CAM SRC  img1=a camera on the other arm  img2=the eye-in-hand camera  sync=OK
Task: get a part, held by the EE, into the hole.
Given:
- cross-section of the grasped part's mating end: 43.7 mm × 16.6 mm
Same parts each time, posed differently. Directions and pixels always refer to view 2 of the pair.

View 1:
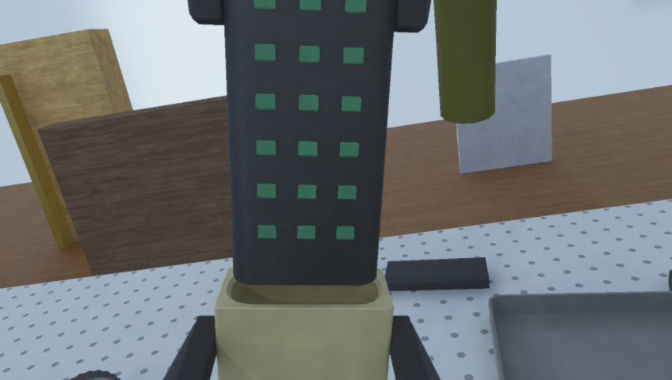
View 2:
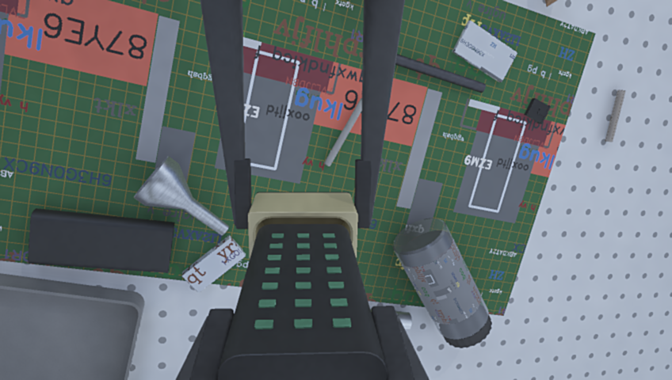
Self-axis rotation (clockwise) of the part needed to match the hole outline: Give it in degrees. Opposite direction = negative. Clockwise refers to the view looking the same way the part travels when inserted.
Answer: 0.0

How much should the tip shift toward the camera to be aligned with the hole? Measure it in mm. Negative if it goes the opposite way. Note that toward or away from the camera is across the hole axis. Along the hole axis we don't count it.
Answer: 0.0

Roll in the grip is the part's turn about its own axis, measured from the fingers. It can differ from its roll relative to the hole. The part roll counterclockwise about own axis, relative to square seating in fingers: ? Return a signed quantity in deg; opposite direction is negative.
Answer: 0.0

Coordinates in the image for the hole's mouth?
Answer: (303, 236)

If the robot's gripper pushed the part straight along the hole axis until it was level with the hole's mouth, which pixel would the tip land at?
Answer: (303, 236)

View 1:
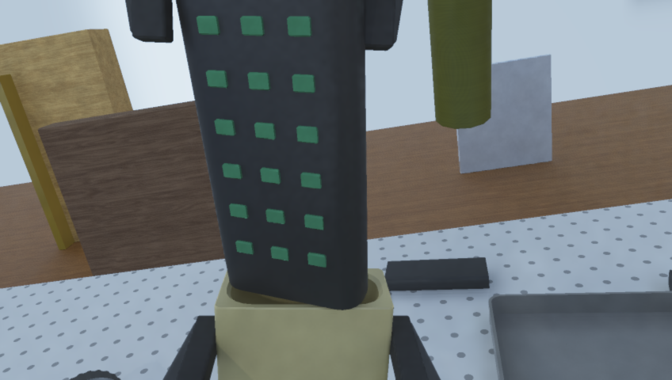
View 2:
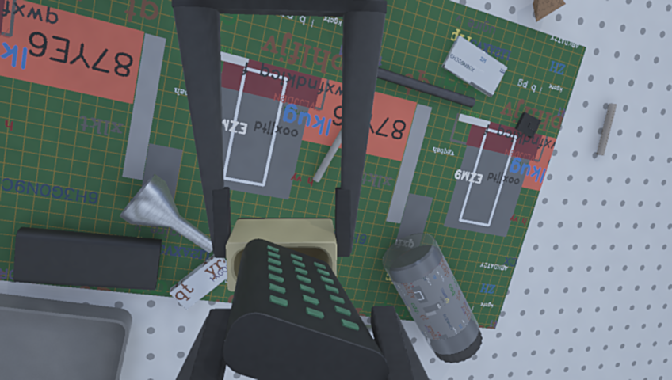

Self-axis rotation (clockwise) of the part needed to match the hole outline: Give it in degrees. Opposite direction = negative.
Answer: -21.7

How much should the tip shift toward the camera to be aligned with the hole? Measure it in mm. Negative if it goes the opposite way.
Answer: -1.5

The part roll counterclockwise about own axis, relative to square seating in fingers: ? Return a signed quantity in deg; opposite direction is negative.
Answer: -21.3

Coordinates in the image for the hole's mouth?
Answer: (282, 267)

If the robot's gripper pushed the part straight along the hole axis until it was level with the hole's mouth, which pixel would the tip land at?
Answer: (287, 264)

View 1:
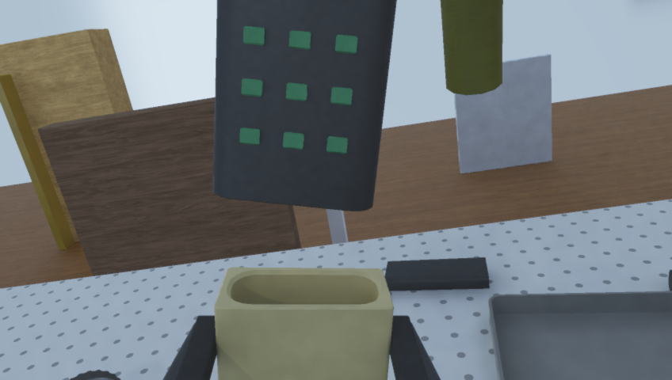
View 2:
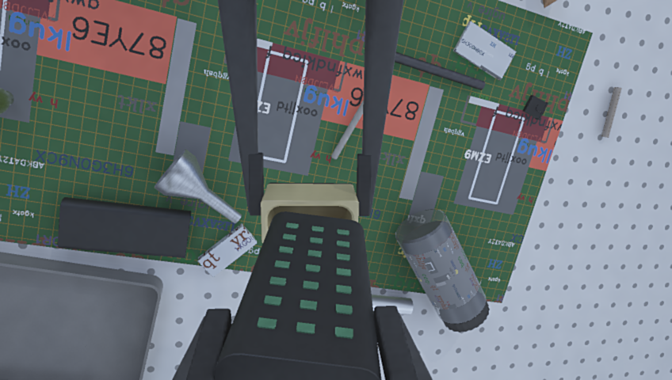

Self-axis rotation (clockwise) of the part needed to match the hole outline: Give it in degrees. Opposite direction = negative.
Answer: -6.5

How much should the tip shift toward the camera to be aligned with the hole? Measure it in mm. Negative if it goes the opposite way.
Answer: -6.8

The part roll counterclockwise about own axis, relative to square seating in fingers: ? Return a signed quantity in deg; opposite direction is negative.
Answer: -6.4

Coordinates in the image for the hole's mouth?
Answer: (309, 223)

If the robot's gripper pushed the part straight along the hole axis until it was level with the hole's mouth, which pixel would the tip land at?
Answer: (316, 210)

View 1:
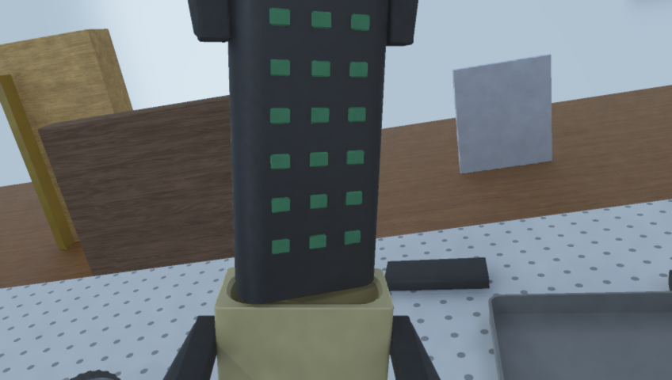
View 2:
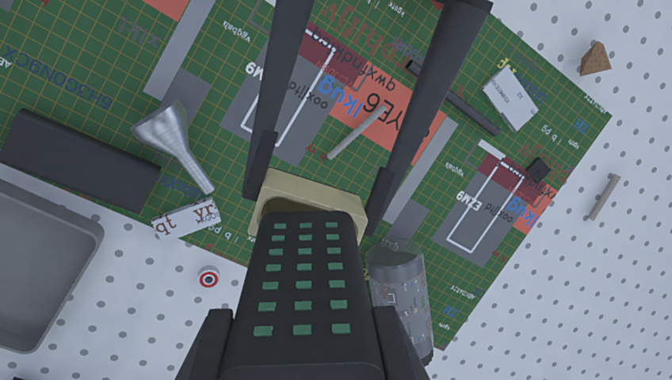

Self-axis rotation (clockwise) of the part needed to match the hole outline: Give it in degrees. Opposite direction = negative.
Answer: 19.7

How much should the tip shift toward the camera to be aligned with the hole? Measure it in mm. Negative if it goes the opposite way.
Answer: 0.2

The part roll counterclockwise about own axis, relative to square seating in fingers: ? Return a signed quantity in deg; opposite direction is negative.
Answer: 1.6

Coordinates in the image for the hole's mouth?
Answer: (308, 226)

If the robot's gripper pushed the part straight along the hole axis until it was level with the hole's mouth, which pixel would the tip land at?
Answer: (306, 226)

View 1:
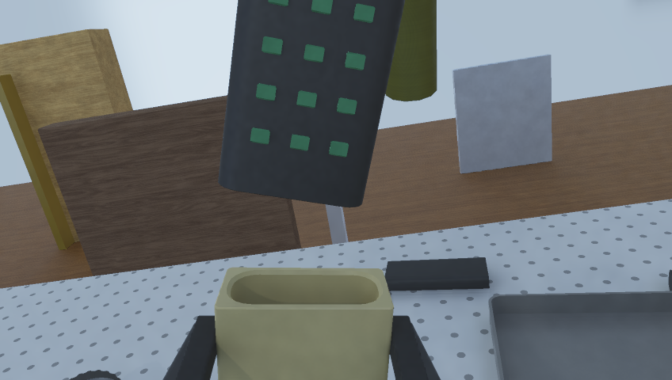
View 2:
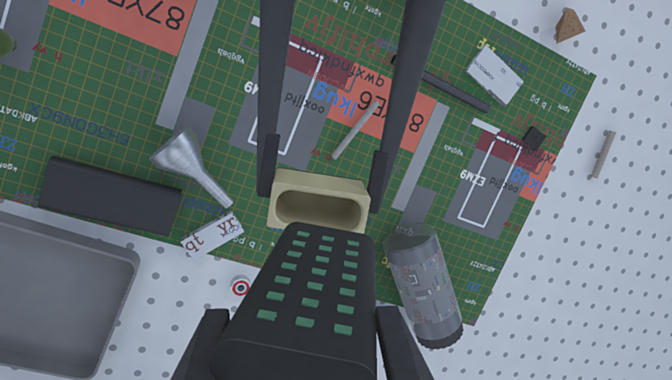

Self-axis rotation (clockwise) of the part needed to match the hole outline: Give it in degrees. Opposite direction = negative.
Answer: 0.3

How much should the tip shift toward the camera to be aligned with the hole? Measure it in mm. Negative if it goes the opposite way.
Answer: 7.3

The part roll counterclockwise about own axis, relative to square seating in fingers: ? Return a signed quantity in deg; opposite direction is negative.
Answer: -8.6

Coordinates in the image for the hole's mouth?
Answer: (318, 211)

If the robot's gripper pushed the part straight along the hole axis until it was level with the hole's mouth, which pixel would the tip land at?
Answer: (325, 224)
